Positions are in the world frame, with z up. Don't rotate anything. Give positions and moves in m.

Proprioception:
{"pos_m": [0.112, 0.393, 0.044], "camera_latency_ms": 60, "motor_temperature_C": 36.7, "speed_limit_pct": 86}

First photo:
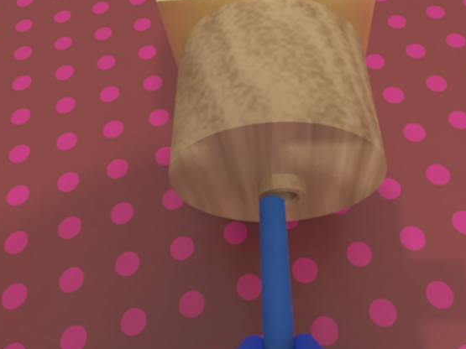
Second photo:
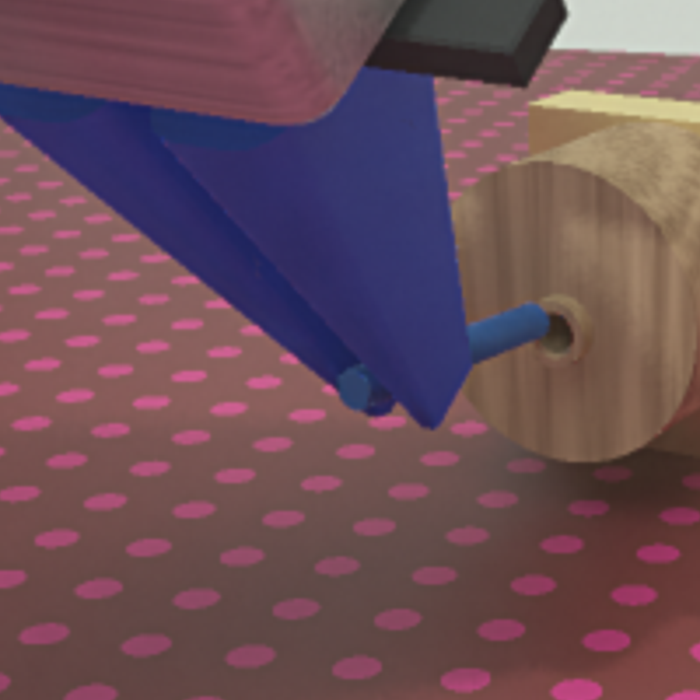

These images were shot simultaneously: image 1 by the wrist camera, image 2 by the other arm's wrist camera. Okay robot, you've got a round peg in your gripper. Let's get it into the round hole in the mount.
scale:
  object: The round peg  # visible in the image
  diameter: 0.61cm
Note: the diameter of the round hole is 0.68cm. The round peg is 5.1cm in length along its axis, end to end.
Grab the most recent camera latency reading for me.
60 ms

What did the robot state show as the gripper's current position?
[0.112, 0.393, 0.044]
